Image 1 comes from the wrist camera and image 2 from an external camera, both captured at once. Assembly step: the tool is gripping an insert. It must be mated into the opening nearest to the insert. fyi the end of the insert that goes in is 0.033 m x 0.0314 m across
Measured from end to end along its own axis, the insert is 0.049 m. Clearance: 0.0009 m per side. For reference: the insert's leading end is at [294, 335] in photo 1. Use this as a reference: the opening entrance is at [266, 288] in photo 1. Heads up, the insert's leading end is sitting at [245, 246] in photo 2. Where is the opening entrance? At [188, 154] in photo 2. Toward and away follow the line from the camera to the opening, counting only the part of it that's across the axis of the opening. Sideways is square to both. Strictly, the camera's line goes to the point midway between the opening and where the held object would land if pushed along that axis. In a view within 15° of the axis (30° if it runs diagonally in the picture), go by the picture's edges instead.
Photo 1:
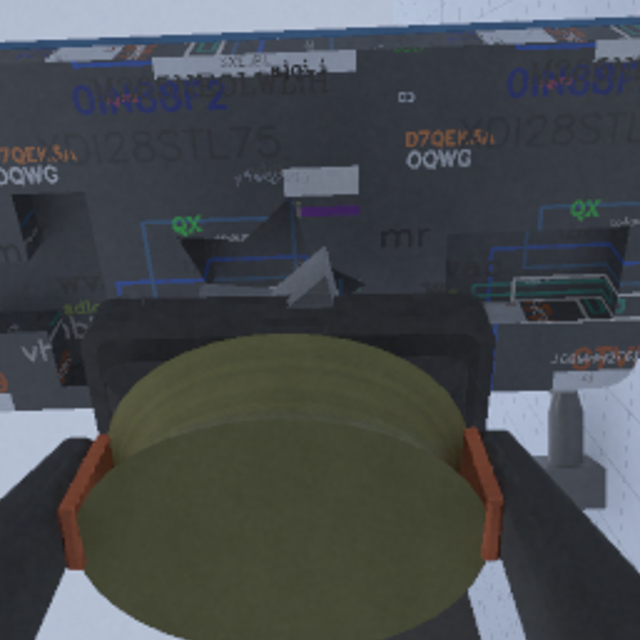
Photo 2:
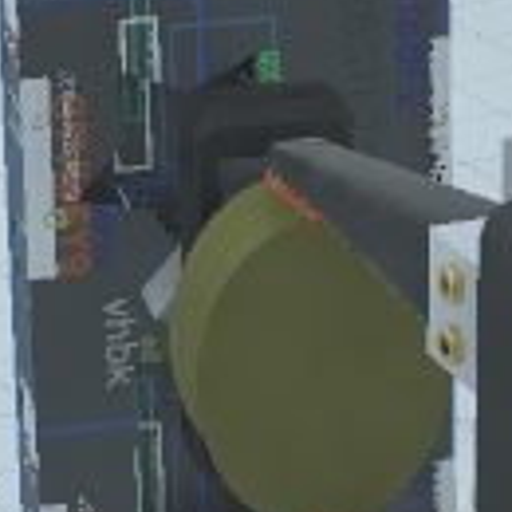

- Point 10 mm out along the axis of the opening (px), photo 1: [263, 313]
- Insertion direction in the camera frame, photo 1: [-0.02, -0.55, 0.84]
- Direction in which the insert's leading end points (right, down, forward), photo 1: [-0.02, -0.55, 0.84]
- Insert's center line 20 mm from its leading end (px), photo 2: [276, 297]
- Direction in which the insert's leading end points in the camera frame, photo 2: [-0.16, -0.28, 0.95]
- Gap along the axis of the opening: 24.1 mm
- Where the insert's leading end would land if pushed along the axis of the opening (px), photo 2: [210, 189]
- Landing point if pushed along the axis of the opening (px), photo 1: [297, 271]

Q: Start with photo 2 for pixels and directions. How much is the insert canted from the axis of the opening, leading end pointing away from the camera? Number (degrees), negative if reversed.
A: 0.0

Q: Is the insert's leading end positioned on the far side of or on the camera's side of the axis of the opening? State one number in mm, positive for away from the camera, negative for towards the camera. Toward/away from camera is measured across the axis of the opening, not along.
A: 7.1

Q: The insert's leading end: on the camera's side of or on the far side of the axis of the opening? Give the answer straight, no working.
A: Far side

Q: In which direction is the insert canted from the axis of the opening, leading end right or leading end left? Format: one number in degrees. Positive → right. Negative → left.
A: 0.0

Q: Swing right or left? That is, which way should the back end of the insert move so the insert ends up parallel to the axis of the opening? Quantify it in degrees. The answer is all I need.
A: 0.0°

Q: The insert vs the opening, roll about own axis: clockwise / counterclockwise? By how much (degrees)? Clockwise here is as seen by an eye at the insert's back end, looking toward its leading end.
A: 1.4° clockwise
